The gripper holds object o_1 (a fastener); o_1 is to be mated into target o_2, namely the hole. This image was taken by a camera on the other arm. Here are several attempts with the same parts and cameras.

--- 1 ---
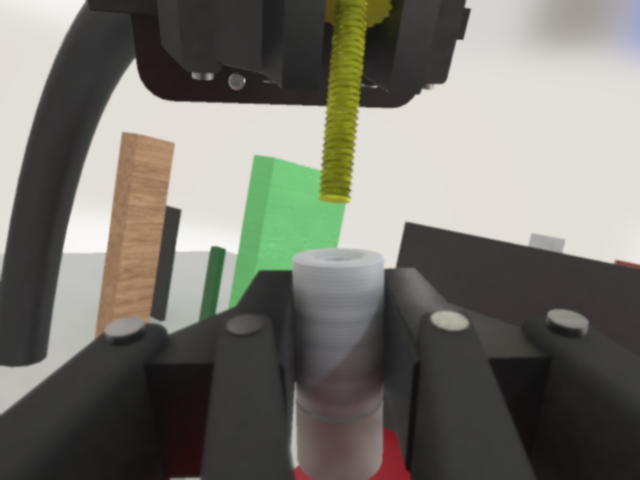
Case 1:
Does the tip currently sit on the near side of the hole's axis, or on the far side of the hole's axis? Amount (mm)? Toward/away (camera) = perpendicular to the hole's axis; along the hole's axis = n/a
2.0 mm to the far side

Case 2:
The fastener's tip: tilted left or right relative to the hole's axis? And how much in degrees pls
5 degrees left

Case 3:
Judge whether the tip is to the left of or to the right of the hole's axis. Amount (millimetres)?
0.6 mm left
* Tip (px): [334, 201]
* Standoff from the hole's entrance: 9.2 mm

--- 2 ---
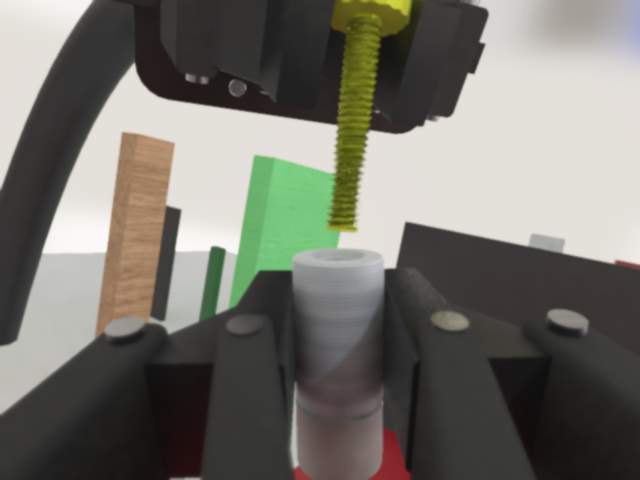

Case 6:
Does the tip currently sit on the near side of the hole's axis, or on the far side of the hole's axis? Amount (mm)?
1.7 mm to the far side

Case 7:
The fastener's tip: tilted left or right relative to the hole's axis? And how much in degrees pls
7 degrees left

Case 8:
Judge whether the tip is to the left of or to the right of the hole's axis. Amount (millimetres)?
0.6 mm right
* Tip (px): [341, 230]
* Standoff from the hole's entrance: 4.1 mm
